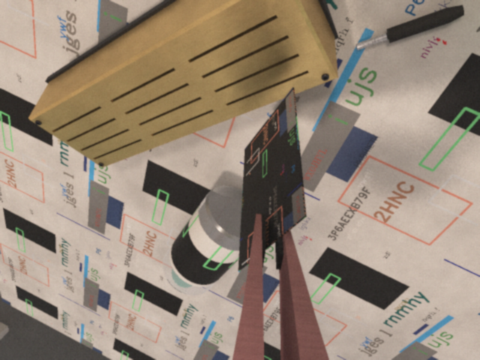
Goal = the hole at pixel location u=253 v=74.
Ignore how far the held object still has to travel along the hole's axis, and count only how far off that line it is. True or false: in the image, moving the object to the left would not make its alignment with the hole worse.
True

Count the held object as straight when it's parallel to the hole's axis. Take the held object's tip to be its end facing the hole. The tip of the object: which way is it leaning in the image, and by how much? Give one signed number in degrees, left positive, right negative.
3°

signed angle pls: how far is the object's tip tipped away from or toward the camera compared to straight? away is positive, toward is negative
+8°

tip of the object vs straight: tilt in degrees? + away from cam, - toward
+8°

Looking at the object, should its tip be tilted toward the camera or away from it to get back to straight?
toward

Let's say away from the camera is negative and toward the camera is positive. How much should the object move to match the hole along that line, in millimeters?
+22.5 mm

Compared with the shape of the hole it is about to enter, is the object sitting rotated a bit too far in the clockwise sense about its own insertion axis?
No

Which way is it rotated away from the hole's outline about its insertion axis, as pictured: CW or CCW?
CCW

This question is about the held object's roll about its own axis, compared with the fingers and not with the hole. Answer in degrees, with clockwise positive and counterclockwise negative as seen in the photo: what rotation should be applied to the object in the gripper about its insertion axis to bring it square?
-25°
